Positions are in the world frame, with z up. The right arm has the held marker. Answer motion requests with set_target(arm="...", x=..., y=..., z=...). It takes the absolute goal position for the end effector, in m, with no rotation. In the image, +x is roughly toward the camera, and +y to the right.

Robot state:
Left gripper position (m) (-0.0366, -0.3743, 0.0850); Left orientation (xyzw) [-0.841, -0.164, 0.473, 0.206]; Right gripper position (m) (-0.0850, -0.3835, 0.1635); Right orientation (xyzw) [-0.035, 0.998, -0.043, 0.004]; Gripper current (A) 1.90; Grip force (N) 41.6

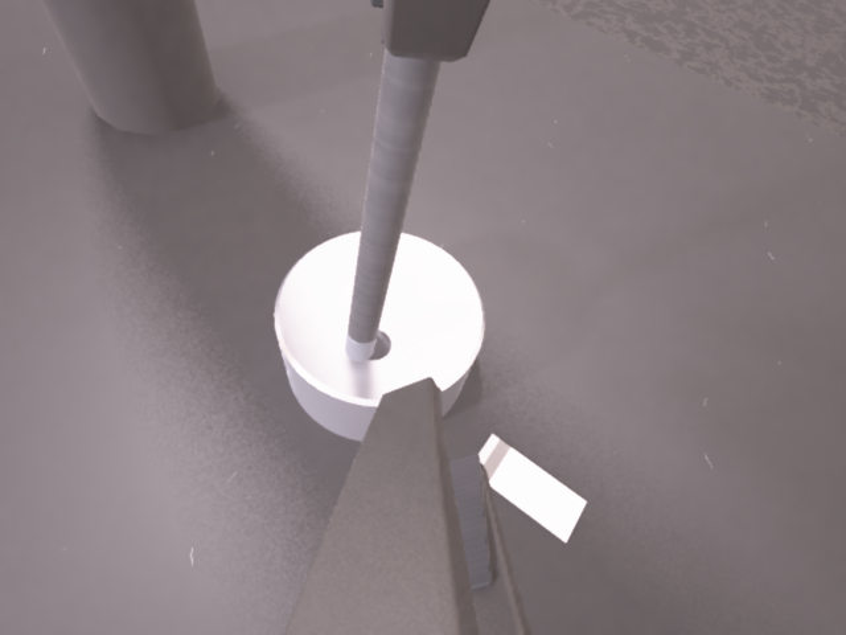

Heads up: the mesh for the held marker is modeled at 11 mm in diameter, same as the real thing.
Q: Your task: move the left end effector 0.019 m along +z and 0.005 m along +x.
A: set_target(arm="left", x=-0.0316, y=-0.3743, z=0.1040)
